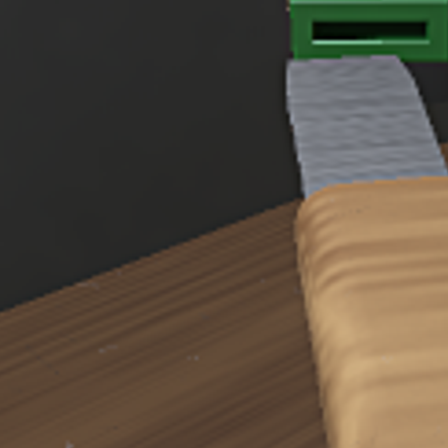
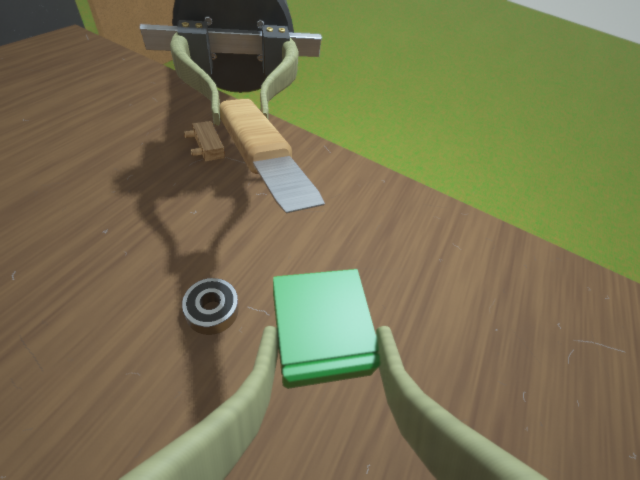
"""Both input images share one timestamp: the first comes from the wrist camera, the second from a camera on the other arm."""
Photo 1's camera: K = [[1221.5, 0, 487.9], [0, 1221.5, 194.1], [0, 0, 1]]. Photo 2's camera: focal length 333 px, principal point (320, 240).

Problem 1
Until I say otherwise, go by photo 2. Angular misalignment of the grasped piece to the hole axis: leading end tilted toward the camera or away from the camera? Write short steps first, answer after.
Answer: Leading end at (305, 208)
50 mm back along its center line: (265, 151)
If it were straight, that would be at (288, 122)
The difference has a component of 19.7 px away from the camera
At about 1.87 px/mm, that's 19.7 / 1.87 = 10.5 mm
Its tail end leans asin(10.5 / 50) = 12° that way, so its leading end points toward the camera
Answer: toward

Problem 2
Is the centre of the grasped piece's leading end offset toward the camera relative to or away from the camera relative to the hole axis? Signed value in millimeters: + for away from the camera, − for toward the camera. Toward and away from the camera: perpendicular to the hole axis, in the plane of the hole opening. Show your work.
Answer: Leading end at (305, 208), hole at (314, 280)
Gap along the axis ≈ 28.4 mm
Pushed straight in, it lands at (319, 278)
Its miss has a component of 1.2 px toward the camera
Scale that way ≈ 1.54 px/mm
Offset = 1.2 / 1.54 = 0.8 mm
Answer: -0.8

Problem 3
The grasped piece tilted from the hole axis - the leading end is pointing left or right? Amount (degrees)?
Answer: right, 15 degrees

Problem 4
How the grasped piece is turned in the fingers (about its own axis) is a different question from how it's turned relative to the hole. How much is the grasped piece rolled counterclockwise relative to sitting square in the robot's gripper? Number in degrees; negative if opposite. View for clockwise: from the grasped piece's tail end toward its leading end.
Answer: -3

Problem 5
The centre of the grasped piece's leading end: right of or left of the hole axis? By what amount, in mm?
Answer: right, 1.7 mm

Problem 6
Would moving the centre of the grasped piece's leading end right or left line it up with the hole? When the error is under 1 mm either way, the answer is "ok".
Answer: left
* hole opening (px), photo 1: (371, 31)
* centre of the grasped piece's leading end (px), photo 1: (342, 60)
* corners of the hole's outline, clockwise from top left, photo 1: (313, 23), (427, 22), (428, 40), (314, 41)
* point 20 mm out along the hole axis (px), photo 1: (359, 56)
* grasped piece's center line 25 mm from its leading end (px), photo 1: (368, 152)
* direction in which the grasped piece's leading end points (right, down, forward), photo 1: [-0.22, -0.53, 0.82]
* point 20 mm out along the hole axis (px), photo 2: (304, 229)
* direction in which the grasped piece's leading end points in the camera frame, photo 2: [0.40, 0.59, -0.70]
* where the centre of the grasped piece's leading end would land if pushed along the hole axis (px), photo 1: (361, 24)

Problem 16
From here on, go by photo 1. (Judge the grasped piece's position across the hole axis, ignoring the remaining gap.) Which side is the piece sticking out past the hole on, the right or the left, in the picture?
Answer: left

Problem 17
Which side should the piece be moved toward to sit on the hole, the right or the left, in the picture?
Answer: right
